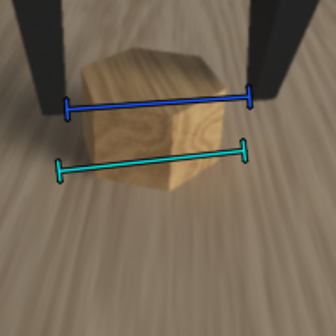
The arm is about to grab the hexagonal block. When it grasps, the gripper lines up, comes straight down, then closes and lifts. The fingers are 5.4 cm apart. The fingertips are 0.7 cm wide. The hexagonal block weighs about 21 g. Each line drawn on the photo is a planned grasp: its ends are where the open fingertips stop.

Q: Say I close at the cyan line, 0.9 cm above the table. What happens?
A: It slips out as the fingers close.
